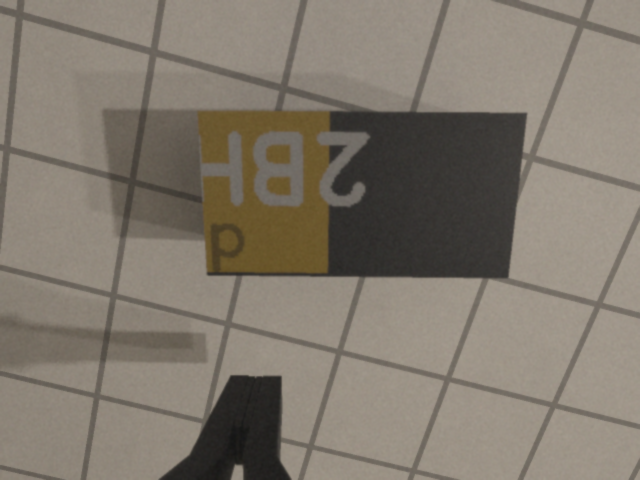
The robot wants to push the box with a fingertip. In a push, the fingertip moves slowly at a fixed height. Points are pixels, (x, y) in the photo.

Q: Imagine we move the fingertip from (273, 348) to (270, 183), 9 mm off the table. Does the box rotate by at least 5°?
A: Yes.
